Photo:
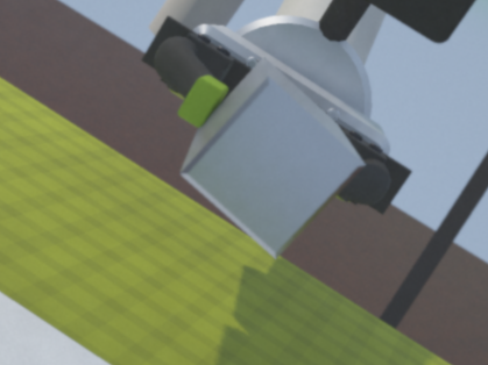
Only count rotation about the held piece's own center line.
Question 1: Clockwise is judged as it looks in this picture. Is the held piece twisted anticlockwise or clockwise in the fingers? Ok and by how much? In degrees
Clockwise, 10 degrees
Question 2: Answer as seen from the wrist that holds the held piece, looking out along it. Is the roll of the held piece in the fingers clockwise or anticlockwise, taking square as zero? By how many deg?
Anticlockwise, 10 degrees
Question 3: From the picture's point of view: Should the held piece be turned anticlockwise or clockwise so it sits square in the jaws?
Anticlockwise
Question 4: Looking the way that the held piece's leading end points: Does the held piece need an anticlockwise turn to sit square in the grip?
No
